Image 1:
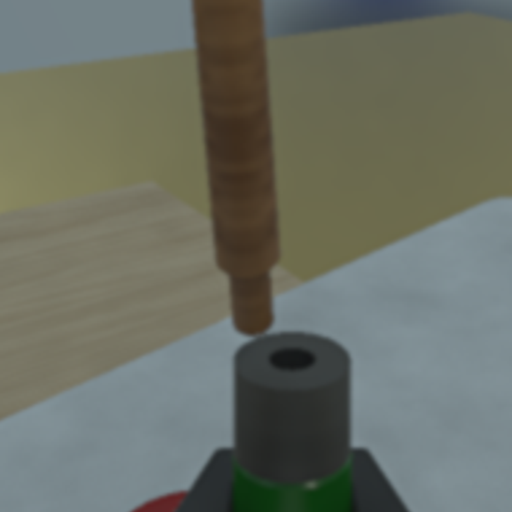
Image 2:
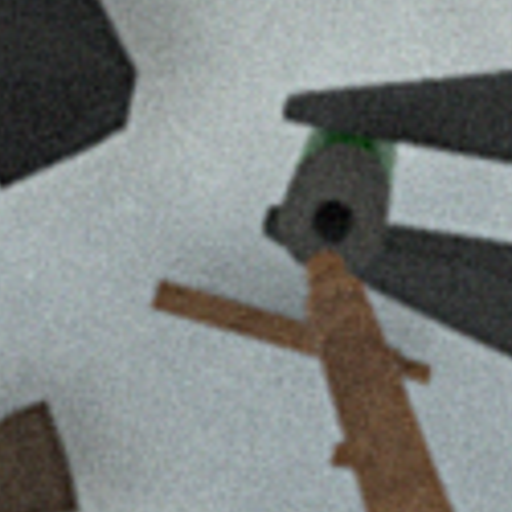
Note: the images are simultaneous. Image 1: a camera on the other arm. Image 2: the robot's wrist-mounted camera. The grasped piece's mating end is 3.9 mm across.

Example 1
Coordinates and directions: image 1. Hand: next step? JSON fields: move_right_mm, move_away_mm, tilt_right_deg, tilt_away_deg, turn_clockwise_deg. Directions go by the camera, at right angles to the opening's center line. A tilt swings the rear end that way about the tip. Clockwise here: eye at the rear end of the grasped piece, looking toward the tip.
{"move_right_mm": 3.5, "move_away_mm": 0.1, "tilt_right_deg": 4, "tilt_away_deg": 16, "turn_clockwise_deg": 0}
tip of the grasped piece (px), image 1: (253, 322)
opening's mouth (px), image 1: (292, 358)
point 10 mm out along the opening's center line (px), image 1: (292, 250)
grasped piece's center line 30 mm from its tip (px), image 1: (228, 20)
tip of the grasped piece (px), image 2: (324, 269)
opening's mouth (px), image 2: (332, 221)
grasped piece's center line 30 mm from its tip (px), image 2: (386, 446)
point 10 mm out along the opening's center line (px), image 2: (322, 257)
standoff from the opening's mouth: 3.5 mm
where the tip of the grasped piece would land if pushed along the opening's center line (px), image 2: (327, 256)
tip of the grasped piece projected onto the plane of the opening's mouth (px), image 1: (253, 359)
